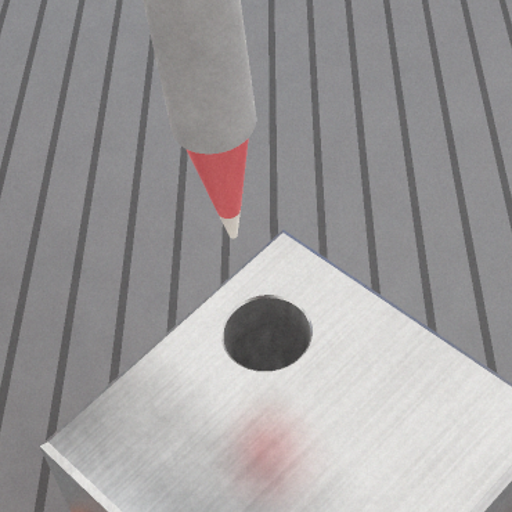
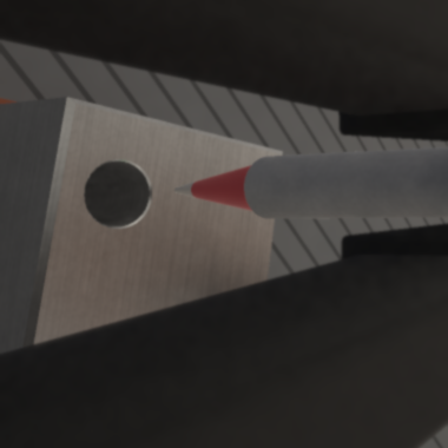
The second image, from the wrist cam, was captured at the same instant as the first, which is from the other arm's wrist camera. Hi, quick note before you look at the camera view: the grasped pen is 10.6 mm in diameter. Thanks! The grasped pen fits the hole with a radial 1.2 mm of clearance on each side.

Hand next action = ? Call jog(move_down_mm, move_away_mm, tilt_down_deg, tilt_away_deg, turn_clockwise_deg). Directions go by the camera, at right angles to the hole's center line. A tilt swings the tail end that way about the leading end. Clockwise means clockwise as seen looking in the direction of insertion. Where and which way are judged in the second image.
jog(0.4, 3.5, 0, 0, 0)
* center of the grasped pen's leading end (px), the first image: (233, 235)
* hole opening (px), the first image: (266, 332)
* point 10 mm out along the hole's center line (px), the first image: (260, 292)
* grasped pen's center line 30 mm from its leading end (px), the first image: (205, 76)
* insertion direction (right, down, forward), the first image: [0.14, 0.65, 0.75]
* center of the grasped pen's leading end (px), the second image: (176, 190)
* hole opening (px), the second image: (119, 193)
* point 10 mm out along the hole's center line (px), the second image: (155, 192)
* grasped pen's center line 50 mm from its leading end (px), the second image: (405, 183)
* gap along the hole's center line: 20 mm
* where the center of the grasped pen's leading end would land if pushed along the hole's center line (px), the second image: (101, 192)
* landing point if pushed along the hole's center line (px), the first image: (248, 320)
